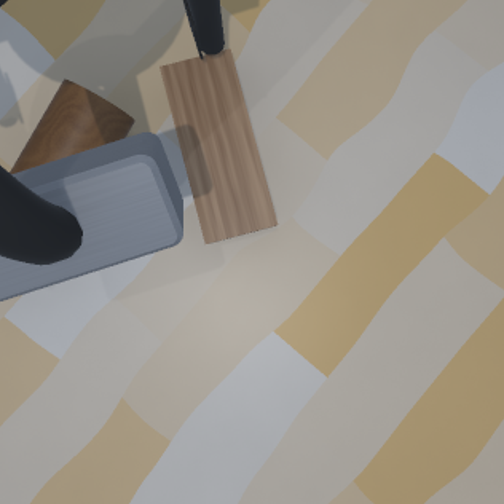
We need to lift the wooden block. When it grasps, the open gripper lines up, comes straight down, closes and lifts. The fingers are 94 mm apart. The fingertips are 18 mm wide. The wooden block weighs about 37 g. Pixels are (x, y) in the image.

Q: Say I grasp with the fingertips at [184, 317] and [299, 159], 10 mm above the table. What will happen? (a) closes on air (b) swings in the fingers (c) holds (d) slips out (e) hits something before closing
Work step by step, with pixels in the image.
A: Way in: clear.
The fingers overlap it by 11 mm from their tips.
They meet a corner or a slope.
That's too steep for friction to hold.
Answer: d
